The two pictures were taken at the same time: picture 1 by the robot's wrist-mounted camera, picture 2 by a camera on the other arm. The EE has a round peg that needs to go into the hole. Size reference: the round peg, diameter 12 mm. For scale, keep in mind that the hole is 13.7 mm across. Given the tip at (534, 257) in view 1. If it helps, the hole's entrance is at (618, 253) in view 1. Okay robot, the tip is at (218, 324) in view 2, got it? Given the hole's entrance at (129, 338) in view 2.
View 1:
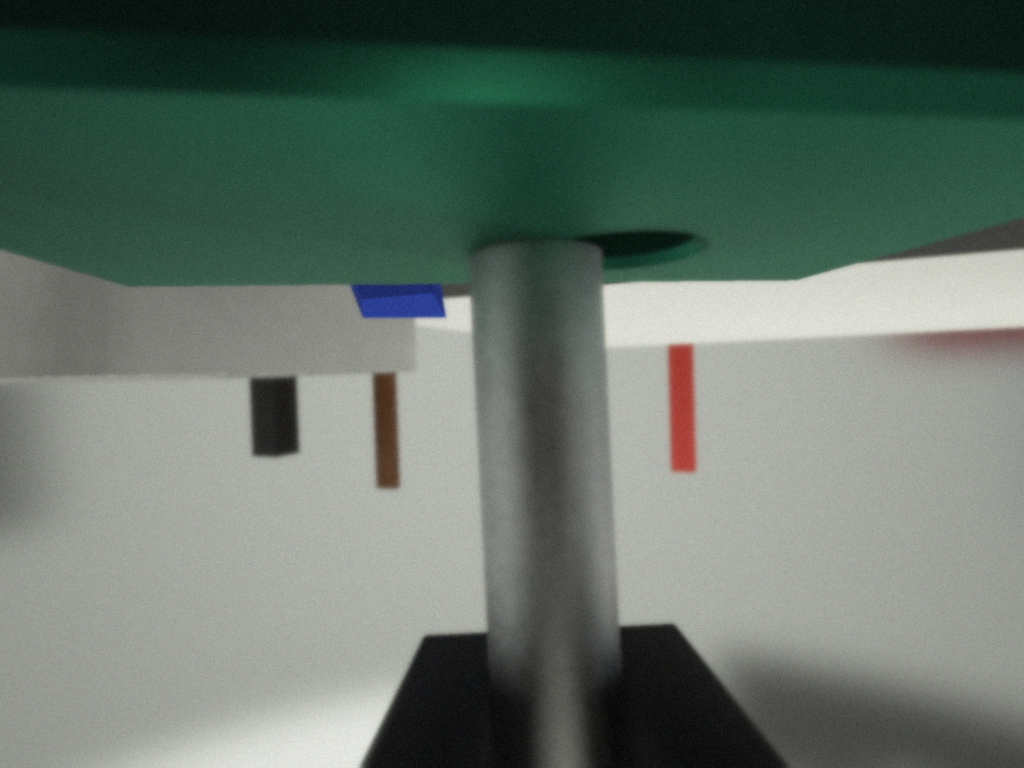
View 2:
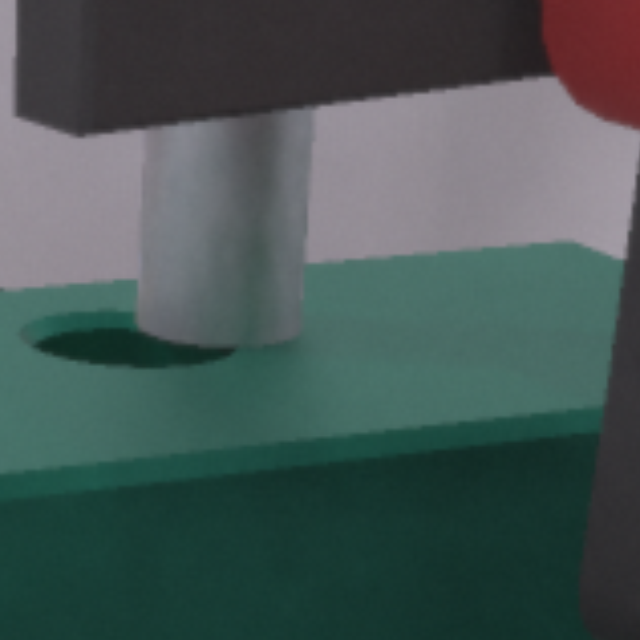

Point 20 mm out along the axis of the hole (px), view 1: (624, 469)
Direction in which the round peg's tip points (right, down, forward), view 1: [-0.05, -1.00, -0.01]
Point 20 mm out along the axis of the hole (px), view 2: (144, 58)
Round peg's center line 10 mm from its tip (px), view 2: (225, 188)
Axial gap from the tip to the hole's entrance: 0.3 mm
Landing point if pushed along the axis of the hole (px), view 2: (218, 328)
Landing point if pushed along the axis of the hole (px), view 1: (534, 254)
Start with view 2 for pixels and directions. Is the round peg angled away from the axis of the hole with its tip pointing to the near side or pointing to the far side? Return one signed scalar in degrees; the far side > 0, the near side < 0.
1
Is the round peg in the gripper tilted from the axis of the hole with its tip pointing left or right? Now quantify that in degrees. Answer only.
1° right
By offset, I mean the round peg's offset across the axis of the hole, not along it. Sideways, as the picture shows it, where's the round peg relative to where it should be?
Too far right
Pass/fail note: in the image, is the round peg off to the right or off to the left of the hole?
Off to the right
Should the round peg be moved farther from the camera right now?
No
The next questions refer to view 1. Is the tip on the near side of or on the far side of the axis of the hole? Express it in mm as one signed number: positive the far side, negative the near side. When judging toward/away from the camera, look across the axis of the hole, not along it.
-1.4
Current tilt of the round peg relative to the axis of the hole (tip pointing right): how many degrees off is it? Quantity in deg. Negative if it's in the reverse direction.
-1
